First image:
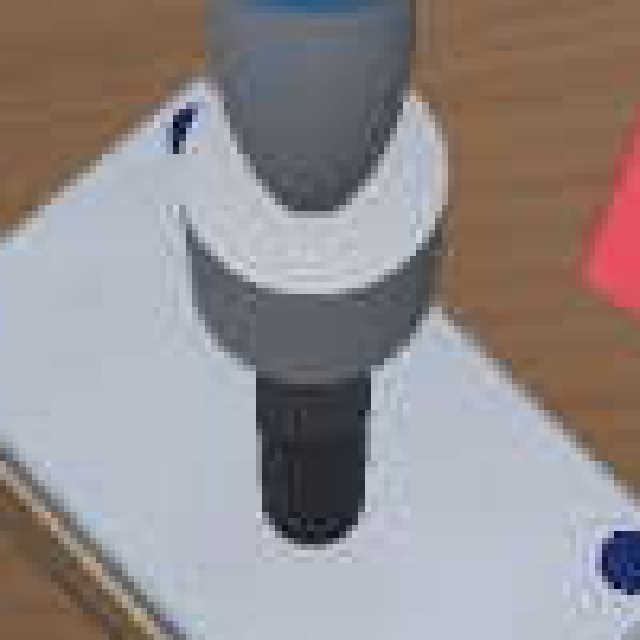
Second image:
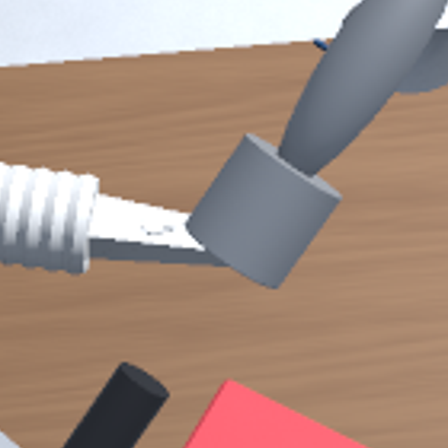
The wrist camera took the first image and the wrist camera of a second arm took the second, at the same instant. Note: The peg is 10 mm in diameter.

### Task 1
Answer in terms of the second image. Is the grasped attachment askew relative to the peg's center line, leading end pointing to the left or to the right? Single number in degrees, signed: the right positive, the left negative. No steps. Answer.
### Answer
0

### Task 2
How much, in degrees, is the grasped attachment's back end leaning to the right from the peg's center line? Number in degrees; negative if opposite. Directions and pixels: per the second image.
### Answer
0
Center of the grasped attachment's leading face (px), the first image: (313, 270)
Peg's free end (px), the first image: (313, 385)
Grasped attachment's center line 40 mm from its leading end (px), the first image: (313, 23)
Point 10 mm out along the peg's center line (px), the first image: (313, 343)
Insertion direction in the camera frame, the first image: [-0.01, 0.36, 0.93]
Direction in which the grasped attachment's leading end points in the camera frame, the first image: [-0.01, 0.36, 0.93]
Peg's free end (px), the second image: (144, 379)
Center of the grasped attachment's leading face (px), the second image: (230, 256)
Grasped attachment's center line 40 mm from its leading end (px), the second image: (373, 52)
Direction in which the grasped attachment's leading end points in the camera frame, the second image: [-0.54, 0.81, 0.23]
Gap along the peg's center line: 25.6 mm
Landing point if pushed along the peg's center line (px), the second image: (144, 379)
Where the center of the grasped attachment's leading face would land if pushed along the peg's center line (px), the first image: (313, 385)
